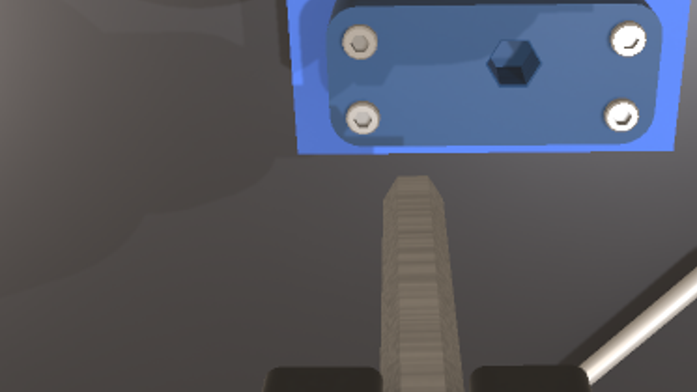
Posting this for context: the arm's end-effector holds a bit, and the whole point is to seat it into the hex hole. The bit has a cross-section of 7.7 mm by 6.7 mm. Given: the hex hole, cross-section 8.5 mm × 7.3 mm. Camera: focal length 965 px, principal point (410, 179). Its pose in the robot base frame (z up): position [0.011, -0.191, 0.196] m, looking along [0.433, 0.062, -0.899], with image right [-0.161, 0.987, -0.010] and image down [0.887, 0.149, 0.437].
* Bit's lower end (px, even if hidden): (413, 197)
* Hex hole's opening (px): (514, 64)
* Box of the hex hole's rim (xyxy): [489, 41, 539, 85]
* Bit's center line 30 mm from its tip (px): (419, 327)
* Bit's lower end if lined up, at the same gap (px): (537, 154)
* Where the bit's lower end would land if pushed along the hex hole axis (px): (414, 100)
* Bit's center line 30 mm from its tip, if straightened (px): (411, 331)
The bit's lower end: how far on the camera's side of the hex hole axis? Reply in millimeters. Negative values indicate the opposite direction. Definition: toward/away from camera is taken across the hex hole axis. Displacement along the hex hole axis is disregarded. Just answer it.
-4
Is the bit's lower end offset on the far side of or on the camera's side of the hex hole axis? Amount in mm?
Far side, 4 mm
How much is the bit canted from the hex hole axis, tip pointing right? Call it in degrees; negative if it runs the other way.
-2
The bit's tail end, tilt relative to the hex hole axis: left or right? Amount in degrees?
Right, 2°
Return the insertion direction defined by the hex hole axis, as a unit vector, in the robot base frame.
[0.00, 0.00, -1.00]
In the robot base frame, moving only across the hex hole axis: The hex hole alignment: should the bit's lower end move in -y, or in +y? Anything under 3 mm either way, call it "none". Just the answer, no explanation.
+y
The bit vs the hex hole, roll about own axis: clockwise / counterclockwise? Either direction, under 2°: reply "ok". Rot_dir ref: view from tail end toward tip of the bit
ok
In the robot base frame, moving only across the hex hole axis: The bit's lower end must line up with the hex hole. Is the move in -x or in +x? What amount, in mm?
-x, 9 mm
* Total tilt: 2°
